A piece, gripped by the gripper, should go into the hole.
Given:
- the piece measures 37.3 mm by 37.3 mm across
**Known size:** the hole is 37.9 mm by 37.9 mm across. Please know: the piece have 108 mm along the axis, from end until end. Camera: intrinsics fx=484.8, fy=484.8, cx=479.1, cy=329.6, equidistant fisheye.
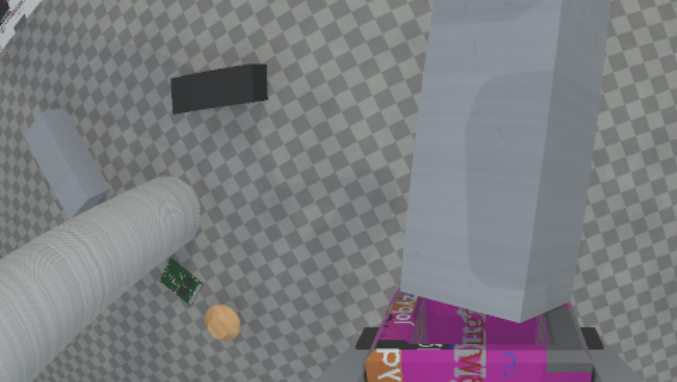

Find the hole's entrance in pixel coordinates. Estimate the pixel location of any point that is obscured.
[480, 311]
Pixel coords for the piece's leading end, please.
[489, 296]
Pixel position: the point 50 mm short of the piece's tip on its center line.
[511, 124]
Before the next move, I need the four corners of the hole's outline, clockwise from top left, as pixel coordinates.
[424, 287], [538, 288], [551, 342], [408, 341]
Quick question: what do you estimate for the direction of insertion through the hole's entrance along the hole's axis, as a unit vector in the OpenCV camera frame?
[0.00, 0.89, 0.45]
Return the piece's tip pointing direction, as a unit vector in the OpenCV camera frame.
[-0.12, 0.95, 0.29]
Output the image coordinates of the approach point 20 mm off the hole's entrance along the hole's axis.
[480, 247]
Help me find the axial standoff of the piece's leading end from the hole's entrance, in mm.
5.1 mm
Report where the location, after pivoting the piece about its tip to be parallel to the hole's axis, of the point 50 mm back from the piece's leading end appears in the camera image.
[491, 121]
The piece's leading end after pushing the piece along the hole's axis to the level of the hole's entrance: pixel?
[489, 311]
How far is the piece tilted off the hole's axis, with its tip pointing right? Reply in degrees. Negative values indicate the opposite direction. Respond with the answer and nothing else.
-6.8
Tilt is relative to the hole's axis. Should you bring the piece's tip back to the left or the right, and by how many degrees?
The right, 6.8°
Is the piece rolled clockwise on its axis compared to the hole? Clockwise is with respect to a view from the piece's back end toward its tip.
Yes
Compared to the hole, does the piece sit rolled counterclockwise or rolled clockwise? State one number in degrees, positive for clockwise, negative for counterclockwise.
30.0
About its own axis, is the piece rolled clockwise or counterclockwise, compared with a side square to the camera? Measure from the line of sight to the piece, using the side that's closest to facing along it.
Clockwise
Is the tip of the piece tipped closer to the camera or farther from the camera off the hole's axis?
Closer
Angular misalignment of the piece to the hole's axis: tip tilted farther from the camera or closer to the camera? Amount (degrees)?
Closer, 10.1°
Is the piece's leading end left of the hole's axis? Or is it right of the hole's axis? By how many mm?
Right, 2.7 mm
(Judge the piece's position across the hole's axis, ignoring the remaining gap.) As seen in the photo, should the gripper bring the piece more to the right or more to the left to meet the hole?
It should bring it more to the left.
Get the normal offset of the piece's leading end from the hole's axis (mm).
2.7 mm
